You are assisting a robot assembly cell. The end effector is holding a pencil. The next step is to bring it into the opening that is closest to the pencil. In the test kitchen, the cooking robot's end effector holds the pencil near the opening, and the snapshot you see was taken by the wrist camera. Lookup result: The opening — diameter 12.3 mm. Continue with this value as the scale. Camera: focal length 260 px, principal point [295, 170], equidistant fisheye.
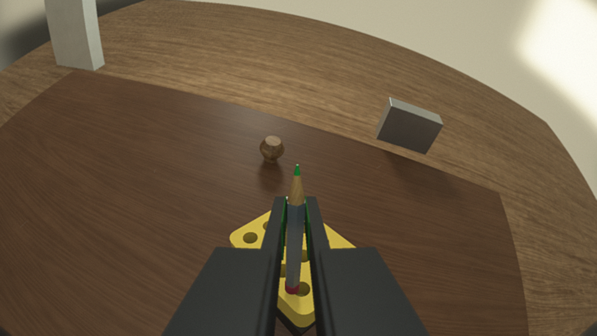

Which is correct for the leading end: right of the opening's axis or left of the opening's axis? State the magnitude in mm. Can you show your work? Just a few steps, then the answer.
Leading end at [292, 289], opening at [301, 288]
Gap along the axis ≈ 1.8 mm
Pushed straight in, it lands at [292, 290]
Its miss has a component of 9.3 px left
Scale that way ≈ 1.47 px/mm
Offset = 9.3 / 1.47 = 6.3 mm
Answer: 6.3 mm left
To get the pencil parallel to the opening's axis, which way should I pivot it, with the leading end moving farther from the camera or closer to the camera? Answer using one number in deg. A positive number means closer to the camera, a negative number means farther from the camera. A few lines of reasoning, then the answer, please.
If it were straight, the pencil would be seen about 28° from end-on
It's seen about 32° from end-on
Its tail end leans 32 - 28 = 4° farther from the camera, so its leading end points closer to the camera
Answer: -4
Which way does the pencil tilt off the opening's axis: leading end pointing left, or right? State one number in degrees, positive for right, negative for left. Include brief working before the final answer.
Leading end at [292, 289]
50 mm back along its center line: [294, 240]
If it were straight, that would be at [292, 245]
The difference has a component of 1.2 px right
At about 1.87 px/mm, that's 1.2 / 1.87 = 0.6 mm
Its tail end leans asin(0.6 / 50) = 1° that way, so its leading end points left
Answer: -1
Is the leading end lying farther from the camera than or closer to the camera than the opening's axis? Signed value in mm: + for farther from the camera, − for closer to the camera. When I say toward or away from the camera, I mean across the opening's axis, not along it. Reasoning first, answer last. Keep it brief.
Leading end at [292, 289], opening at [301, 288]
Gap along the axis ≈ 1.8 mm
Pushed straight in, it lands at [292, 290]
Its miss has a component of 1.9 px closer to the camera
Scale that way ≈ 1.26 px/mm
Offset = 1.9 / 1.26 = 1.5 mm
Answer: -1.5
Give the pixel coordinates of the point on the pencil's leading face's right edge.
[297, 289]
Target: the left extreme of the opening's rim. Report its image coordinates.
[292, 288]
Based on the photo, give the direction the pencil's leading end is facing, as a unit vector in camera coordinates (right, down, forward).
[-0.03, 0.85, 0.53]
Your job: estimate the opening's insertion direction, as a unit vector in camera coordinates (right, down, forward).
[-0.02, 0.81, 0.59]
